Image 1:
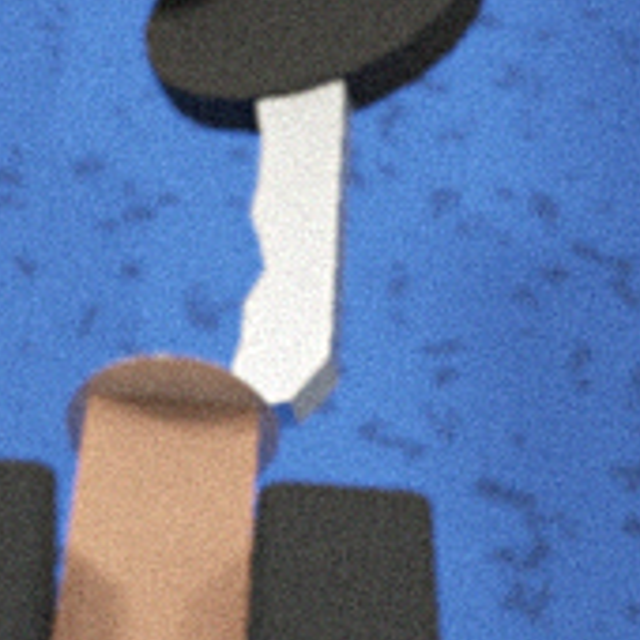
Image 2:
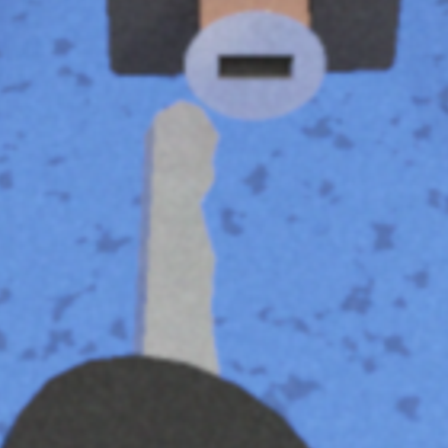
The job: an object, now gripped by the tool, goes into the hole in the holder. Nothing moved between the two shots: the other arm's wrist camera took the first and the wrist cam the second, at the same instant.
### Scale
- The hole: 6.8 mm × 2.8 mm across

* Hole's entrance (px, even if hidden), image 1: (171, 431)
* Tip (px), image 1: (278, 414)
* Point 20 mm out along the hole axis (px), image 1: (195, 208)
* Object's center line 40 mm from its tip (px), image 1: (309, 25)
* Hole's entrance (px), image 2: (255, 66)
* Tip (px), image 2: (185, 113)
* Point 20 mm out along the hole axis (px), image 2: (263, 226)
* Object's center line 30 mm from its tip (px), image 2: (178, 377)
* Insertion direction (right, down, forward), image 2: [0.00, -0.65, 0.76]
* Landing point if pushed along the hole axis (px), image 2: (185, 83)
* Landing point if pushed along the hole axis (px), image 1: (276, 465)

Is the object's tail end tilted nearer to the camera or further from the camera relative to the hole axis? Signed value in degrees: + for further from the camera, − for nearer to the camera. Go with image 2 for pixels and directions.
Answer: 0

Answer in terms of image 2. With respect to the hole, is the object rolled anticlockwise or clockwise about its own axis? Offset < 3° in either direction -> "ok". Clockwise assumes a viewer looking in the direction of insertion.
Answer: Clockwise

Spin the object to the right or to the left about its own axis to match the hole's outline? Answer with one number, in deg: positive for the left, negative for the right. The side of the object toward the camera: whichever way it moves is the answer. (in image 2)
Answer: 23

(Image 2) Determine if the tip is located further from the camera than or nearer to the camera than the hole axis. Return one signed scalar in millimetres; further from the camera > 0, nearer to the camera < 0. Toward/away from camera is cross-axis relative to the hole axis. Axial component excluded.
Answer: 2

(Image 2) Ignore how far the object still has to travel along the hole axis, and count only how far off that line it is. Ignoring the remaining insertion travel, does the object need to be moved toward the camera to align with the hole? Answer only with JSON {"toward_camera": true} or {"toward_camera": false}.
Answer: {"toward_camera": true}

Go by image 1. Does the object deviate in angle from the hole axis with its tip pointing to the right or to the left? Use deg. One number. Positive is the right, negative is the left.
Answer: -1

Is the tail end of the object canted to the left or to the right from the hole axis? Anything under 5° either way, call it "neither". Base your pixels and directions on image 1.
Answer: neither
